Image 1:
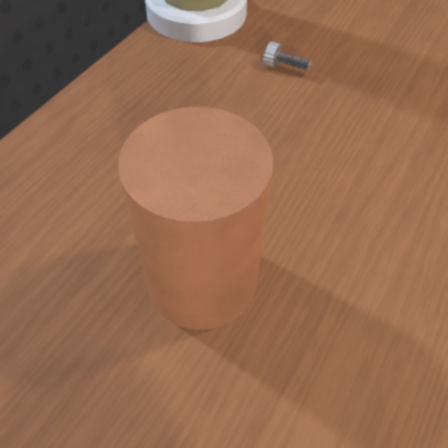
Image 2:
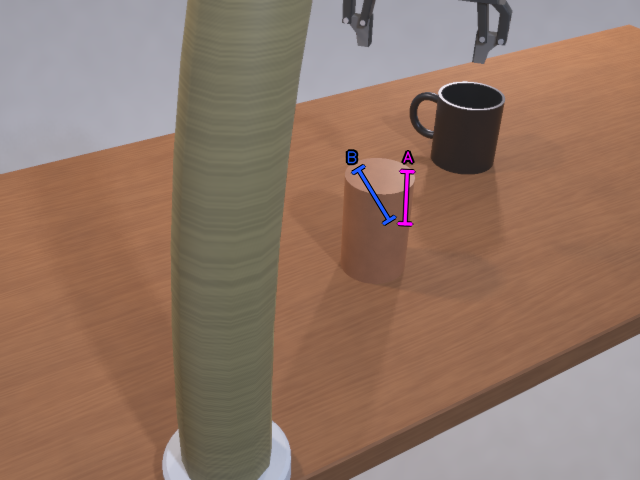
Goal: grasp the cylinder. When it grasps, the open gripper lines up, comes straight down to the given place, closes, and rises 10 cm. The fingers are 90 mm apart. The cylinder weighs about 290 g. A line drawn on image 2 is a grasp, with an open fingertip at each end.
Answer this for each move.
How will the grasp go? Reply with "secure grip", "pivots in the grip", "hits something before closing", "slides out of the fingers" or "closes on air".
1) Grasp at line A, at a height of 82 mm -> slides out of the fingers
